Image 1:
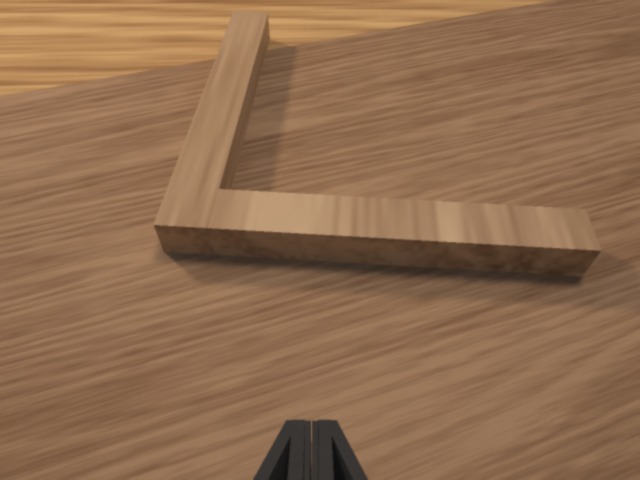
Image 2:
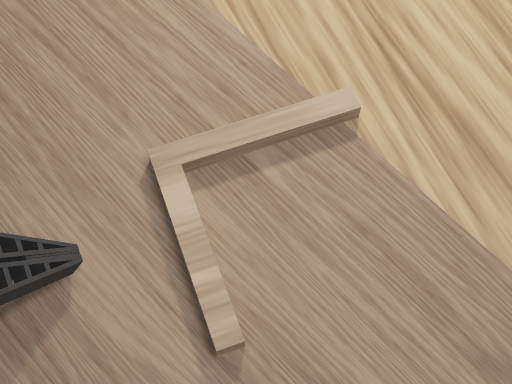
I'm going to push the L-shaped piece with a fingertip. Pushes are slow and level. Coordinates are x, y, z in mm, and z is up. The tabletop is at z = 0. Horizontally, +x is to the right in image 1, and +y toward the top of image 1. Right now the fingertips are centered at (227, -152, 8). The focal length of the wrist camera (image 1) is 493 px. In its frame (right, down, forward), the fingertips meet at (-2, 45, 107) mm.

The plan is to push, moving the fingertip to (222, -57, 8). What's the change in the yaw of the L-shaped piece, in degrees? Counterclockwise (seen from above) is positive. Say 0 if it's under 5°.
0

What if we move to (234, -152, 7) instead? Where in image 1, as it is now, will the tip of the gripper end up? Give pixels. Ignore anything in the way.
(342, 449)

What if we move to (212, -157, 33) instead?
(220, 434)

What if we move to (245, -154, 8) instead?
(392, 458)

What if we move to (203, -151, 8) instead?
(200, 443)

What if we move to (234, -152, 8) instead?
(340, 448)
